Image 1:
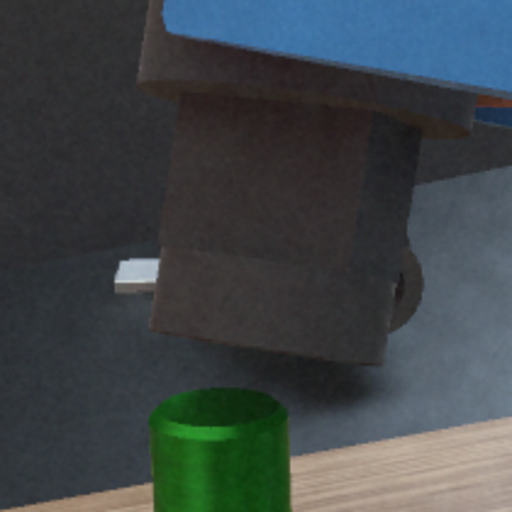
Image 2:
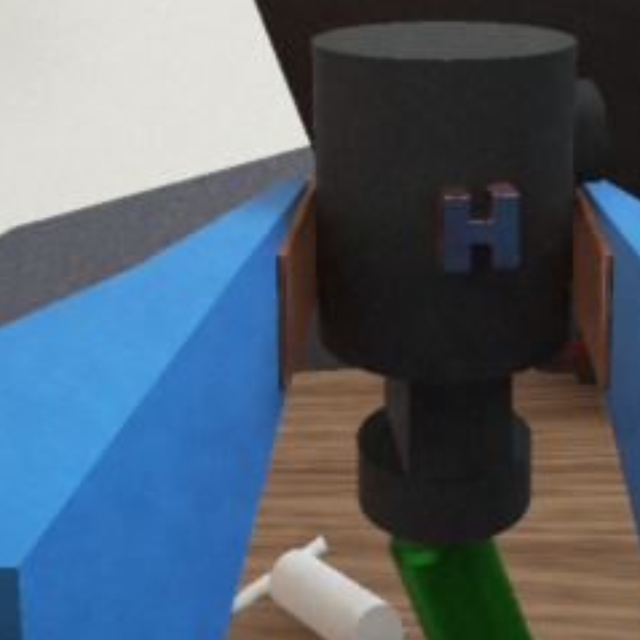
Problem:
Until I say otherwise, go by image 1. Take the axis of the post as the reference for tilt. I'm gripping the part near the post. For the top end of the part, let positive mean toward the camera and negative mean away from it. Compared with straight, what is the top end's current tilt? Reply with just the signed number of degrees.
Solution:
-16.5

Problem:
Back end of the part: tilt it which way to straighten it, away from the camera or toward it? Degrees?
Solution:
Toward the camera, 16.5°

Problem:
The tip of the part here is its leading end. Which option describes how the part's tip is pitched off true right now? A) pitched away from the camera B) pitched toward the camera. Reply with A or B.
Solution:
B

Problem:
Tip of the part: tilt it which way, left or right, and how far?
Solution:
11.2° to the right

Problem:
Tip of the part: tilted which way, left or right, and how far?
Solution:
11.2° to the left

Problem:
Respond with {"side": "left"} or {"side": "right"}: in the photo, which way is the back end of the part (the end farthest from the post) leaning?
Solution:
{"side": "right"}

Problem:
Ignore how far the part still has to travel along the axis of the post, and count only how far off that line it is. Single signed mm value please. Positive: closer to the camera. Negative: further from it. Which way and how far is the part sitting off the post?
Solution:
-1

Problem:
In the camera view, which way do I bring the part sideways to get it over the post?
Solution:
To the left

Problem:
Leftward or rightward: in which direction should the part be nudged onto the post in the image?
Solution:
Leftward
